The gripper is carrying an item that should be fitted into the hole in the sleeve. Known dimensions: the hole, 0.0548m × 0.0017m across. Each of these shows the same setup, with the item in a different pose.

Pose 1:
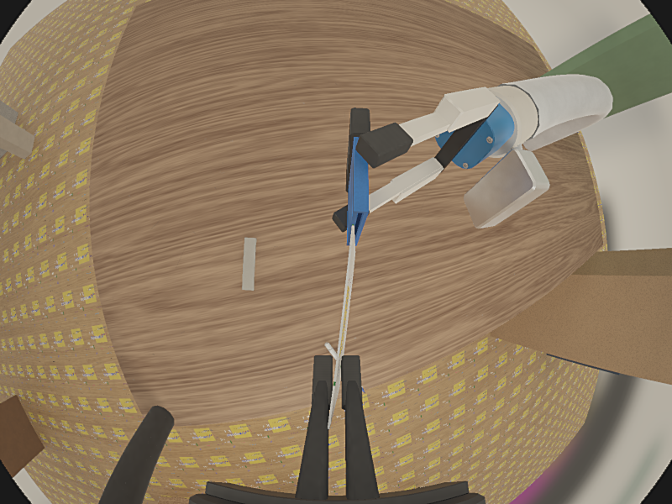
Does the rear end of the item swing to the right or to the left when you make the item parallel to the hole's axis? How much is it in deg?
5° right
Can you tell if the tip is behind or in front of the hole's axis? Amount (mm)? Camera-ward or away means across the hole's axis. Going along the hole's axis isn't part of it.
4.8 mm behind

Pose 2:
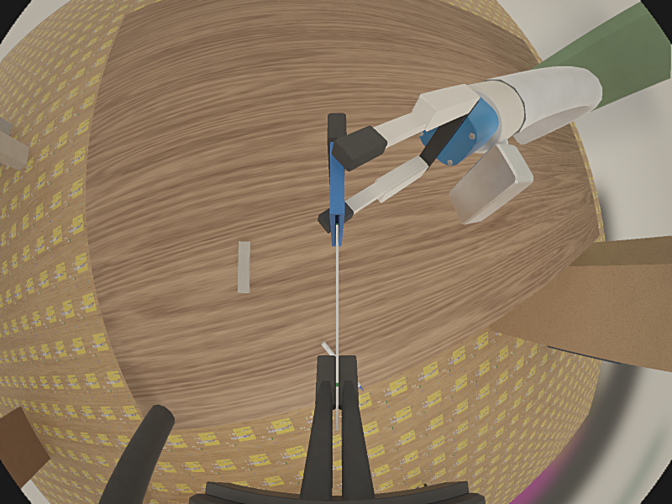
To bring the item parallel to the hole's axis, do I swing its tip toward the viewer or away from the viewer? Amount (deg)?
0°
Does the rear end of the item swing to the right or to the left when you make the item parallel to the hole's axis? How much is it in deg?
0°
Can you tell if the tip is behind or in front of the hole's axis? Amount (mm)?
0.0 mm

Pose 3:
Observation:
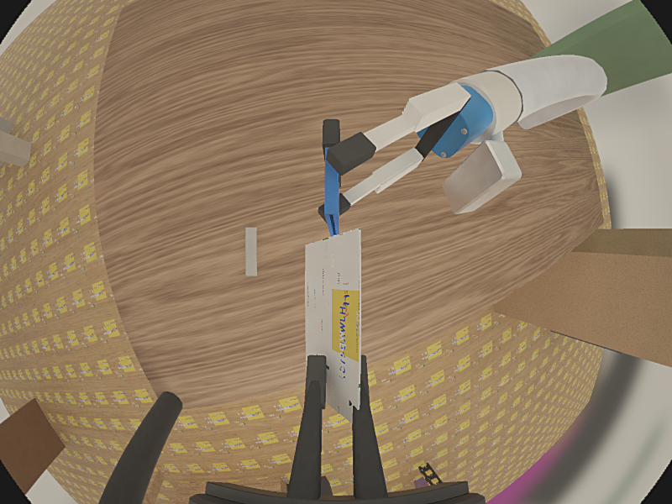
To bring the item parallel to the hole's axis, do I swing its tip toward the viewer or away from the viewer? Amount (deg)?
0°
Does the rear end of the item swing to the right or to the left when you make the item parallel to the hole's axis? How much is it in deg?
0°

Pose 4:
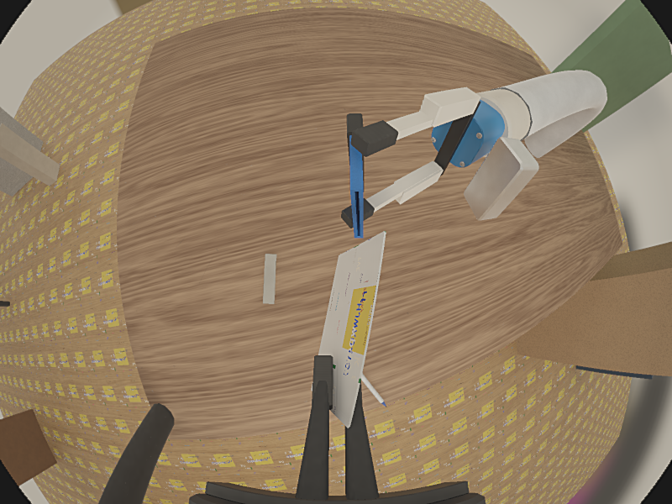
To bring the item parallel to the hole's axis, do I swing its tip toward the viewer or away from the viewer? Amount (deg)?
0°
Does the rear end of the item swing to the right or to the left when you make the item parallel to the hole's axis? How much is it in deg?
10° right
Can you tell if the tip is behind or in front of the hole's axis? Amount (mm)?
0.0 mm

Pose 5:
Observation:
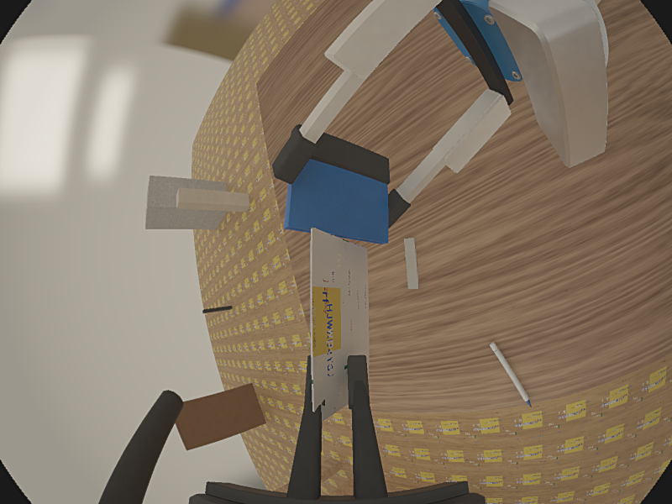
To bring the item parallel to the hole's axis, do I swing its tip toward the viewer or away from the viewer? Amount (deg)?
3° toward
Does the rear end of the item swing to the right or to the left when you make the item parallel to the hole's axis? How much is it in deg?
3° left

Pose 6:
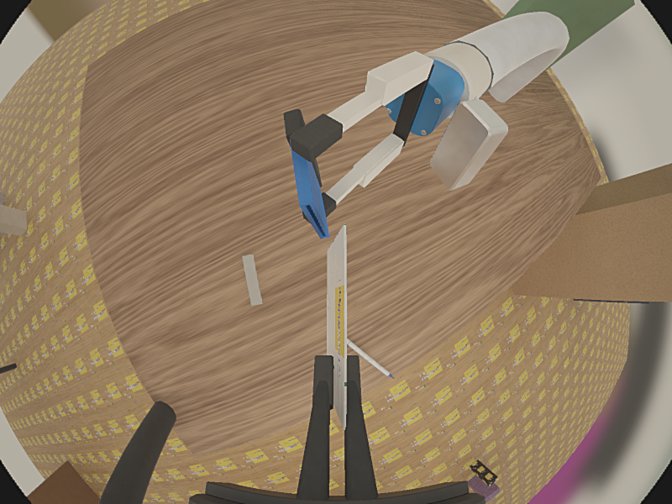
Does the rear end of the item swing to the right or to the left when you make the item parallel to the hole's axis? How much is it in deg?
11° right
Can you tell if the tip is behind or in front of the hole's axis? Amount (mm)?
0.3 mm in front

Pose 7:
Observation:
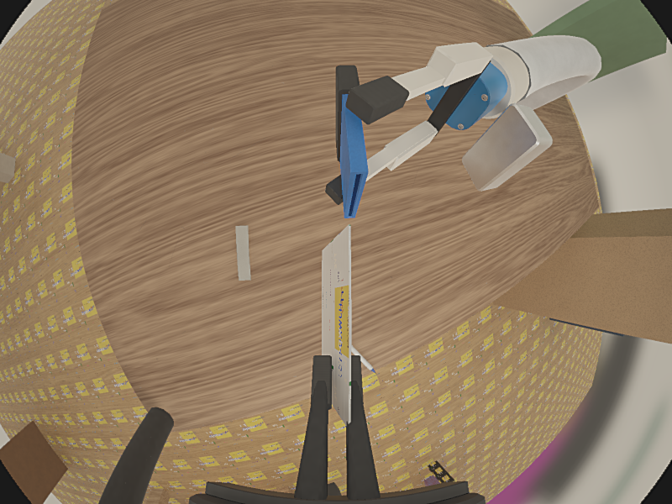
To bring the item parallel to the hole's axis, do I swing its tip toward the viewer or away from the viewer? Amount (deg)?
4° toward
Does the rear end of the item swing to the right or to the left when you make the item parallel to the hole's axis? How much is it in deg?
4° right
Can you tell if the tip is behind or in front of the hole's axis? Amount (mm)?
19.9 mm behind

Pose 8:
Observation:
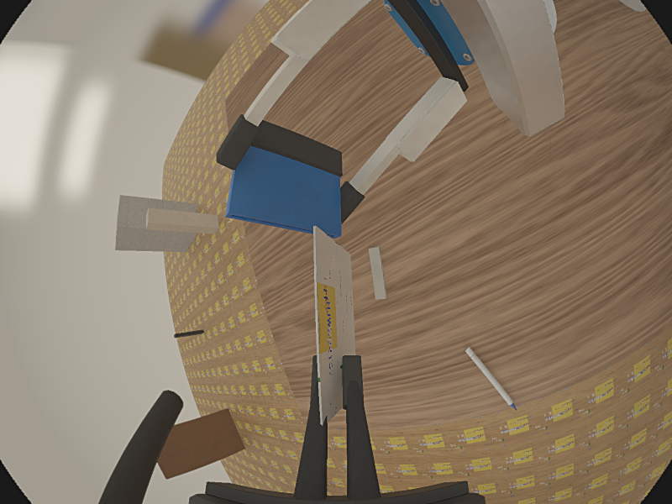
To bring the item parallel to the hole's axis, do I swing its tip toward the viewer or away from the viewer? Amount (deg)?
2° toward
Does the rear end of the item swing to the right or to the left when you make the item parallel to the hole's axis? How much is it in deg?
1° left
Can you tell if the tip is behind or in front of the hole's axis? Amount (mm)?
16.3 mm behind
